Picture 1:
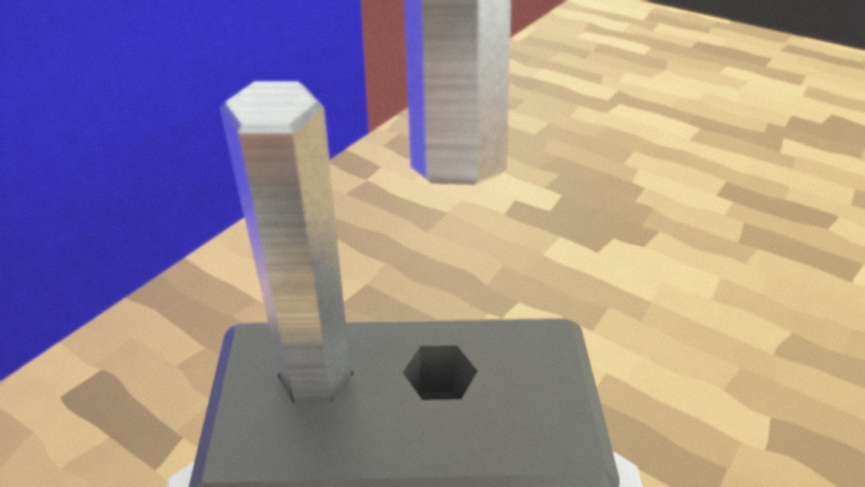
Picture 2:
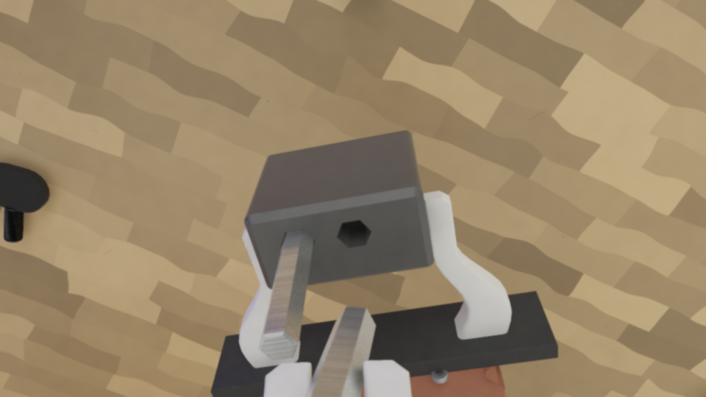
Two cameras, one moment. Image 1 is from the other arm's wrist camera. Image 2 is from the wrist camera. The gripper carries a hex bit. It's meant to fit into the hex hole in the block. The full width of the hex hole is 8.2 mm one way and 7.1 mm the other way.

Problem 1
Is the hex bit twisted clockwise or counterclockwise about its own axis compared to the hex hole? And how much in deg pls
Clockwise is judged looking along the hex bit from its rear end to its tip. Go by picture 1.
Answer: clockwise, 12.2 degrees
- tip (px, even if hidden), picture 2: (355, 322)
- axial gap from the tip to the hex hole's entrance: 28 mm
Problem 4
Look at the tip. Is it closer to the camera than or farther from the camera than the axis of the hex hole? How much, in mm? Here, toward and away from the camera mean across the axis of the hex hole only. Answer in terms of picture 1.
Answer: closer, 2 mm
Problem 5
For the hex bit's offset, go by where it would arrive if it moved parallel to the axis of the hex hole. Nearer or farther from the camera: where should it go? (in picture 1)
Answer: farther
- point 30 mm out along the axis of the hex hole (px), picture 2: (351, 324)
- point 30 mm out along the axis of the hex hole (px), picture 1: (451, 140)
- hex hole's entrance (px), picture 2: (354, 234)
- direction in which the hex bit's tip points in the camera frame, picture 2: [0.12, -0.15, 0.98]
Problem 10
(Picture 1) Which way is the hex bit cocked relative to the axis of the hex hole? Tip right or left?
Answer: right
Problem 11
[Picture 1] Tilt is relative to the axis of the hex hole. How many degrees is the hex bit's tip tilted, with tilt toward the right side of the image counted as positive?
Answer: 3.5°
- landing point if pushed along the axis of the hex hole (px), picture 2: (357, 239)
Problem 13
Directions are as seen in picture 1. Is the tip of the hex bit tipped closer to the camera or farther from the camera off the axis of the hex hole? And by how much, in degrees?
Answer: closer, 21.5 degrees
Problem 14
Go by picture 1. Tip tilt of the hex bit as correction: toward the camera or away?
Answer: As correction, the tip should be tilted 21.5° away from the camera.
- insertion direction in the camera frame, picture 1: [-0.02, 0.73, 0.69]
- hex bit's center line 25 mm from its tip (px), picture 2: (335, 387)
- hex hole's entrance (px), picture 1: (440, 371)
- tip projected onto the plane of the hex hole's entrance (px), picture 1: (445, 384)
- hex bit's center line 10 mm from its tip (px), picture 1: (457, 40)
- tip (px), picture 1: (458, 174)
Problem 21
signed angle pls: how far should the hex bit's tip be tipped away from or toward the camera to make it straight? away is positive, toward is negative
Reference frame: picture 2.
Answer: -20.9°
